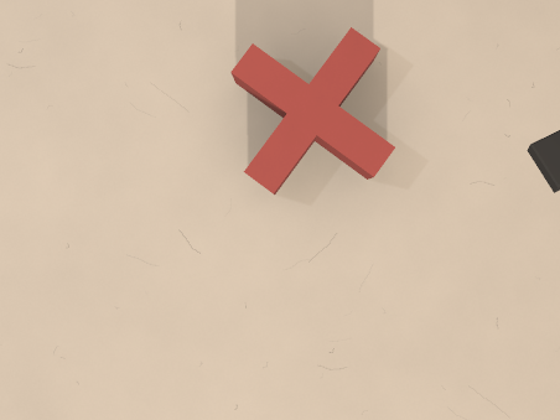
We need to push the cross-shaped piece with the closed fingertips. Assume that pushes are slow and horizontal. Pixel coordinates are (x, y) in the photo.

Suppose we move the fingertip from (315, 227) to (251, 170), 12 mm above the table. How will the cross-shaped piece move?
It slides, and turns clockwise by about 35° (seen from above).
